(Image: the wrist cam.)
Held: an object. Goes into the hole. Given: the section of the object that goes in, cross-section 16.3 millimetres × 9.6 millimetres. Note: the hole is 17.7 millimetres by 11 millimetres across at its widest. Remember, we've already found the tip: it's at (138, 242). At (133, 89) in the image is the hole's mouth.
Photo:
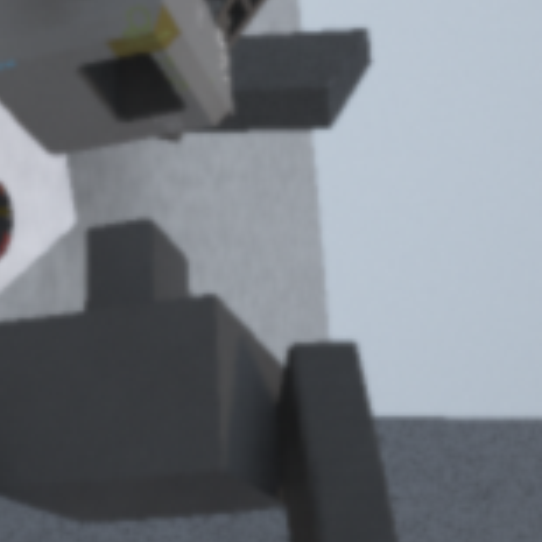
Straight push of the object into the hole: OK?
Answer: Yes. It's lined up and straight, so slide it straight in.
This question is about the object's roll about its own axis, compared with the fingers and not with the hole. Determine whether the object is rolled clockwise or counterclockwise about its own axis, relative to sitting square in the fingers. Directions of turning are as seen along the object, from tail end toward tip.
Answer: counterclockwise
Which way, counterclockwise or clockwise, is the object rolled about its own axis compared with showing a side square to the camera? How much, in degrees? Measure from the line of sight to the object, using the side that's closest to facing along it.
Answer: 20° counterclockwise
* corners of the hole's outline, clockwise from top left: (76, 67), (147, 52), (185, 109), (120, 122)
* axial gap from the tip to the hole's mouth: 25.2 mm
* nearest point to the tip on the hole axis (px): (135, 243)
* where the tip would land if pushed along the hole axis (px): (135, 88)
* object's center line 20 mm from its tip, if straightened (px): (140, 380)
